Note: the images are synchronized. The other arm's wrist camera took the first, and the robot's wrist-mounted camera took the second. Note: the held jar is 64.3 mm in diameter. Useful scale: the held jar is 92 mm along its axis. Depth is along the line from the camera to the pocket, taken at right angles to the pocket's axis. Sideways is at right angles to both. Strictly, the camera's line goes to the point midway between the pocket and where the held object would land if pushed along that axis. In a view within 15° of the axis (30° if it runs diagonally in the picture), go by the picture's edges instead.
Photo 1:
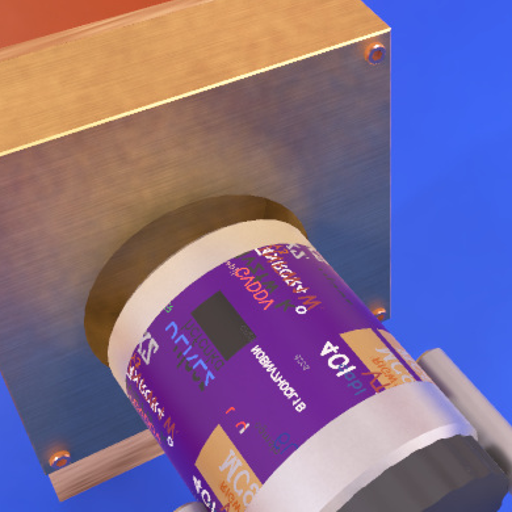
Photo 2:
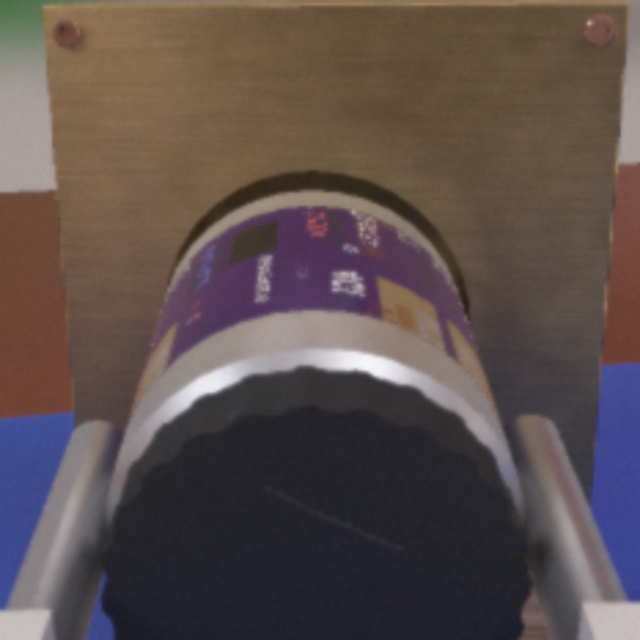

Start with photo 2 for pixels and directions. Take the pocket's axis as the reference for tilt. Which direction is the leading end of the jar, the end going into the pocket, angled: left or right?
left
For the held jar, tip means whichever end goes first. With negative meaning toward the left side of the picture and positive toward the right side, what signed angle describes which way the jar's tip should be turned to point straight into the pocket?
+9°
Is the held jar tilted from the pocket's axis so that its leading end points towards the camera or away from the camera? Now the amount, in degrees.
Towards, 4°
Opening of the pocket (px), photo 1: x=203, y=291
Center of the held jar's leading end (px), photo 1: x=211, y=303
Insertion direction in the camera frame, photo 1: [-0.52, -0.58, 0.63]
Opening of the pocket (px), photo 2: x=314, y=325
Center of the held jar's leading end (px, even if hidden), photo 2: x=312, y=332
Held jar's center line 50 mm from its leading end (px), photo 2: x=313, y=448
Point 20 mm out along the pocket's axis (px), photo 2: x=303, y=353
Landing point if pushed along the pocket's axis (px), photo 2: x=315, y=325
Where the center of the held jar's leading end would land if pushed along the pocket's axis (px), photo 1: x=203, y=291
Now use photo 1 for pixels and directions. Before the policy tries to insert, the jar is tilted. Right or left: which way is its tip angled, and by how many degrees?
Left, 5 degrees
